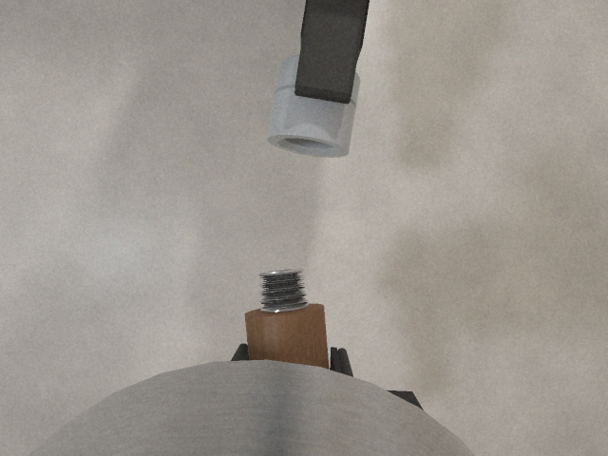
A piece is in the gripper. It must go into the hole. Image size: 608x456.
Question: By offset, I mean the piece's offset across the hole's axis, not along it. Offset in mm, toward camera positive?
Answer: 4 mm
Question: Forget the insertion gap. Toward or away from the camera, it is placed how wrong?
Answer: Too much toward the camera
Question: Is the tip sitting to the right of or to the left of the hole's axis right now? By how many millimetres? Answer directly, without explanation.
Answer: 3 mm left
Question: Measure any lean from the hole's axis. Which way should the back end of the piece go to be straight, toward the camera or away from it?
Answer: Away from the camera, by 9°.
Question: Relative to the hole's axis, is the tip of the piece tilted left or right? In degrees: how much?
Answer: 14 degrees left
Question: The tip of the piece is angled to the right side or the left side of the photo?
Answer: It is angled to the left side.
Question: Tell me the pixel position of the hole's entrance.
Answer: [308, 147]
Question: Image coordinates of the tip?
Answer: [281, 269]
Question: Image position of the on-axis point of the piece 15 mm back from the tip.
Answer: [285, 316]
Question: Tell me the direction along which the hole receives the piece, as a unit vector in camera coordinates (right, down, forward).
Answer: [0.16, -0.99, -0.05]
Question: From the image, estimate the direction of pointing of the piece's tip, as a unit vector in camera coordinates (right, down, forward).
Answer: [-0.10, -0.99, 0.09]
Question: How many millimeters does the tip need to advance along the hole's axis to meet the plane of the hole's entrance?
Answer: 41 mm
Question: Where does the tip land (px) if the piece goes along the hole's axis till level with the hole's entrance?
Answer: [300, 143]
